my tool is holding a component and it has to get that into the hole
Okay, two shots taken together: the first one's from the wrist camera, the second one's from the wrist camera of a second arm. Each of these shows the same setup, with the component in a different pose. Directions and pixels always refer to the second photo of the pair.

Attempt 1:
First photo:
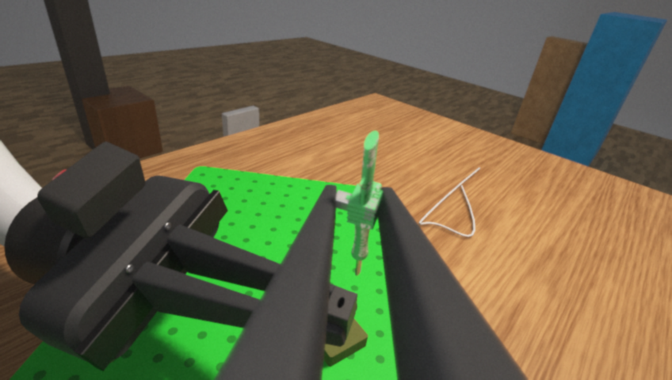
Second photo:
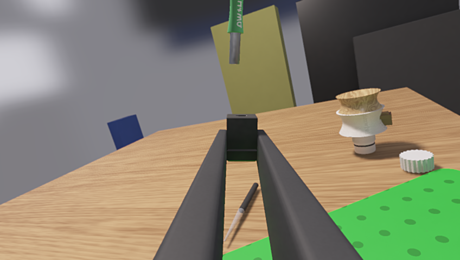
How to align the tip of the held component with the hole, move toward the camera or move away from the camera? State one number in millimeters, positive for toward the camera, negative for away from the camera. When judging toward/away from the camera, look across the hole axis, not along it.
6.2

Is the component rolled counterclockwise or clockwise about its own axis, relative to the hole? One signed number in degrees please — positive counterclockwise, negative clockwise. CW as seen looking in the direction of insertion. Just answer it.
0

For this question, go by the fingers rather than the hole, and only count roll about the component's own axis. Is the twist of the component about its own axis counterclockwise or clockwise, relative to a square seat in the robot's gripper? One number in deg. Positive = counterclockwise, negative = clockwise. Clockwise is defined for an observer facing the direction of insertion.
-18
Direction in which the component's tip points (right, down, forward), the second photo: [-0.04, 0.98, 0.21]

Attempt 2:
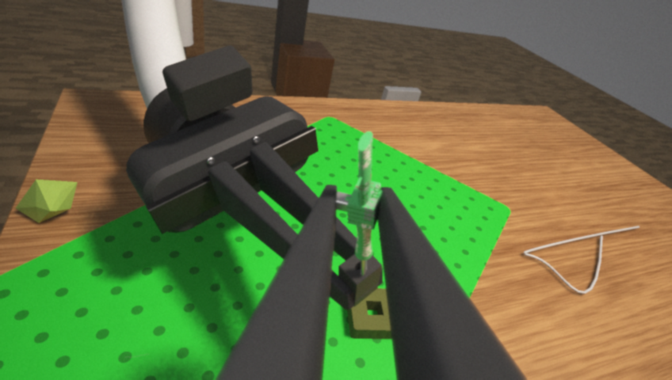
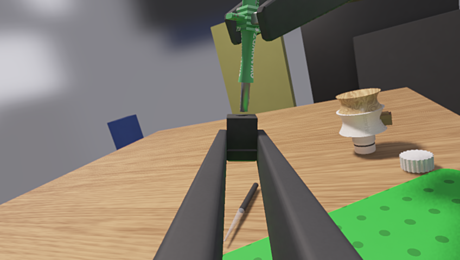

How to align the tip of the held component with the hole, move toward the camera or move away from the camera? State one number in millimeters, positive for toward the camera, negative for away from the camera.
3.8

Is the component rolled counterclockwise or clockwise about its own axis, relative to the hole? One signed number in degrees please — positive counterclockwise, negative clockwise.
31

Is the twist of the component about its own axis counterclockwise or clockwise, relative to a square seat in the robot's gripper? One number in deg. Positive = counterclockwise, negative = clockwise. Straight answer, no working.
-17
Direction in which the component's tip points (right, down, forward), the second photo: [-0.05, 0.97, 0.25]

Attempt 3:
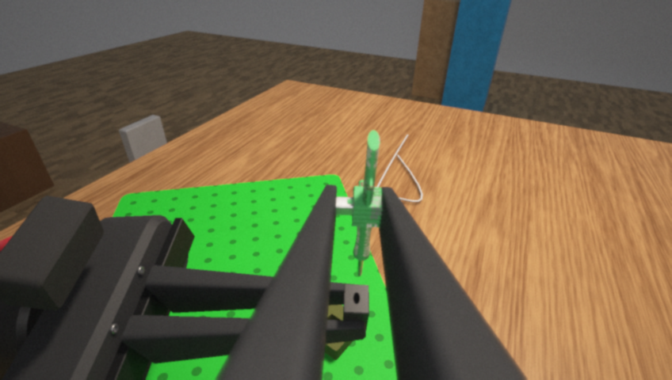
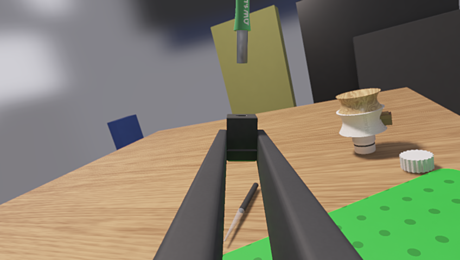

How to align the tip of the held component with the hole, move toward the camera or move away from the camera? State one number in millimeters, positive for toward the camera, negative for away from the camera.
0.0

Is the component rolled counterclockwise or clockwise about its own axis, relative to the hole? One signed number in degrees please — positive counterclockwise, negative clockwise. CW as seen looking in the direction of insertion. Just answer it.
0

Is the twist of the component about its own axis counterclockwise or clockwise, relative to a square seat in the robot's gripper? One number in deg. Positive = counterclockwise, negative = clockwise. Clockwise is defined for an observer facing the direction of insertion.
0
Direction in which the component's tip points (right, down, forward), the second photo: [0.00, 0.98, 0.22]

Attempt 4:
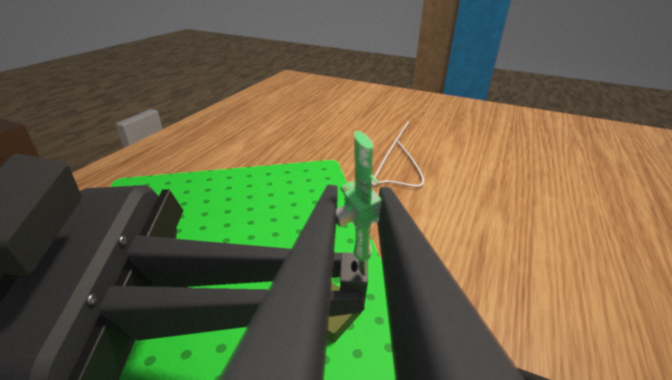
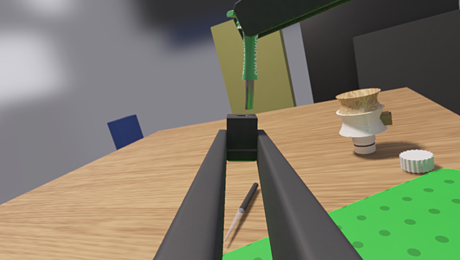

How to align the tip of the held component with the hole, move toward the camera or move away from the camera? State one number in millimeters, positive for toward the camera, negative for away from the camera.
3.9

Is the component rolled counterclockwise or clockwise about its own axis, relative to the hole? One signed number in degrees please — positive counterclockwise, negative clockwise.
31

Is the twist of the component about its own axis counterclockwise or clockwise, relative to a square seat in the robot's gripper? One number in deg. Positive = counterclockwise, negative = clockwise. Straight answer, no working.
31
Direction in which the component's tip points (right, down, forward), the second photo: [0.00, 0.96, 0.28]

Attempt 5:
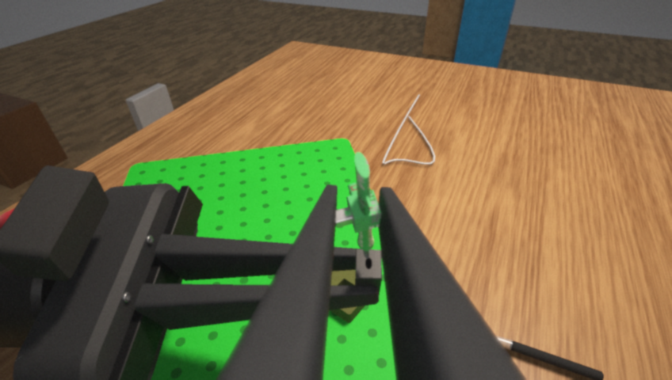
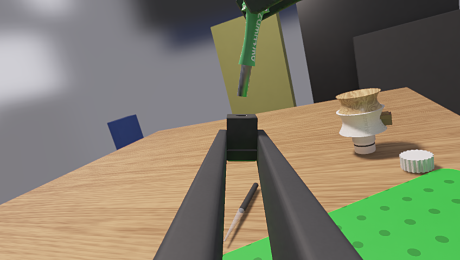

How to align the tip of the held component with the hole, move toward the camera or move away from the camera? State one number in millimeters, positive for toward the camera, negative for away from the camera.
-1.6

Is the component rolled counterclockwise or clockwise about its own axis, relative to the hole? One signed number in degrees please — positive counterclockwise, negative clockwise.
17

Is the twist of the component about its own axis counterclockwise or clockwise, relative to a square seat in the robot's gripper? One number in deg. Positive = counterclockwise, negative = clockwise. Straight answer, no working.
17
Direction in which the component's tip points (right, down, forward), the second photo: [-0.14, 0.95, 0.27]
